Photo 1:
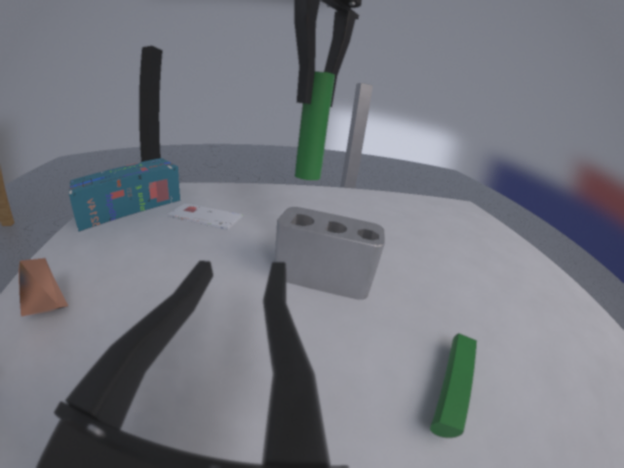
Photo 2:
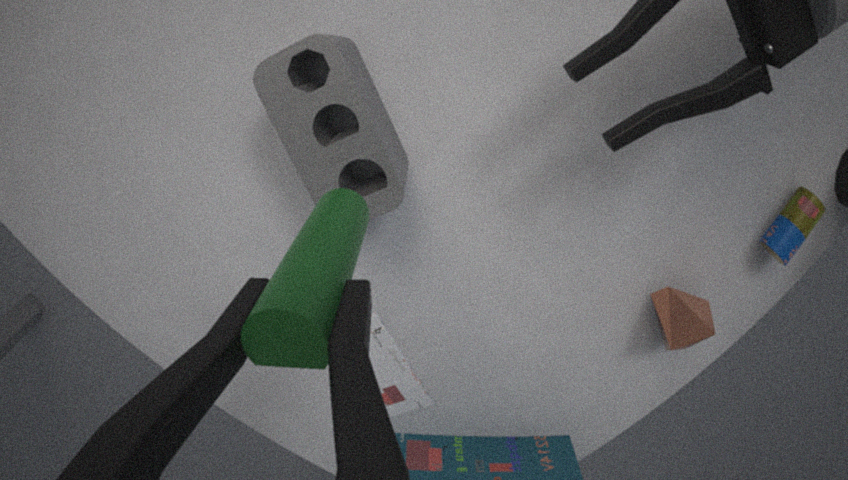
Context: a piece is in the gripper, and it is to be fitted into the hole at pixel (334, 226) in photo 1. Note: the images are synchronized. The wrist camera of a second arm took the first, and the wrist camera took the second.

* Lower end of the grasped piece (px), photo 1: [307, 176]
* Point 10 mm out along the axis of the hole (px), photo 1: [336, 216]
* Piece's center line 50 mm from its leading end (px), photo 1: [314, 119]
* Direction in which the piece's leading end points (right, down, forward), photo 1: [-0.12, 0.86, 0.49]
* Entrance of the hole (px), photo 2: [335, 127]
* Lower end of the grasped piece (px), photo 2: [342, 214]
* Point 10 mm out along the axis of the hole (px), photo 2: [331, 131]
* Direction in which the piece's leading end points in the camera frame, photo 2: [0.00, -0.42, 0.91]
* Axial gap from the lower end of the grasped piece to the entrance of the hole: 41 mm
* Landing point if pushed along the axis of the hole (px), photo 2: [356, 184]
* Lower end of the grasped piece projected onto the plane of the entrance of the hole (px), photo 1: [302, 218]
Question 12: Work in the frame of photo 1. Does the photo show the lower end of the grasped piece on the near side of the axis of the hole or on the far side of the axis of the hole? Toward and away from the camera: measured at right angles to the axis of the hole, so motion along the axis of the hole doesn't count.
Far side
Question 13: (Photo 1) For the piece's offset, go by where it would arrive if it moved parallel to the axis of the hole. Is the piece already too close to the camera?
No
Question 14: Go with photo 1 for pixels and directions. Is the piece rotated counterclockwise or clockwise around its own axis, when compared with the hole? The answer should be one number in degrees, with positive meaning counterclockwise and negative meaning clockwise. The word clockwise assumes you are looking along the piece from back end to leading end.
-23.2
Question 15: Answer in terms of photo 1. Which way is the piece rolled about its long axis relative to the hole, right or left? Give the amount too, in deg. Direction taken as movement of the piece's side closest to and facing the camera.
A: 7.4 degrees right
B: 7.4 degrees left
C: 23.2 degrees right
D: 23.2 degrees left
D
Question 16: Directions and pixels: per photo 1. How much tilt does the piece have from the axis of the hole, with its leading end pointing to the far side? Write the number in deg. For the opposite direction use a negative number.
0.0
